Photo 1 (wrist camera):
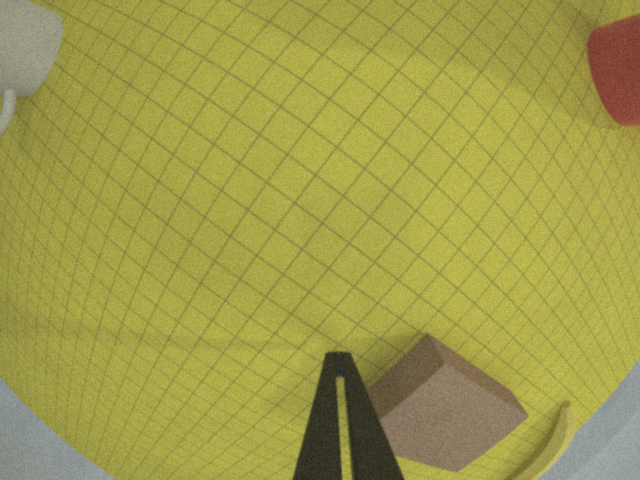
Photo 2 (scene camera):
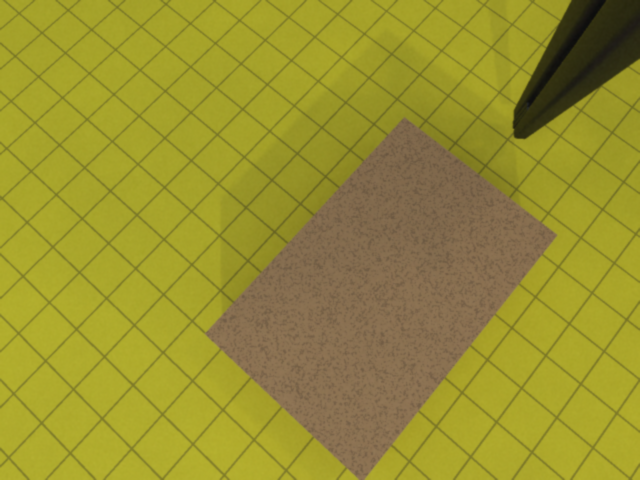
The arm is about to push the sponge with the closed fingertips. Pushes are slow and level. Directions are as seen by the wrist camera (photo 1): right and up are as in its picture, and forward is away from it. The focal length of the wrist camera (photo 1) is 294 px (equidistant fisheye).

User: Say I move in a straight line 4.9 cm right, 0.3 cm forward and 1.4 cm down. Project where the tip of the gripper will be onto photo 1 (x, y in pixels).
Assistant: (422, 370)

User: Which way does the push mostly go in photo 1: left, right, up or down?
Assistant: right

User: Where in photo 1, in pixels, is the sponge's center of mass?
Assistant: (446, 415)

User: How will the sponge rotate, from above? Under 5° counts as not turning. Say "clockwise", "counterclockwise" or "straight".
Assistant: clockwise
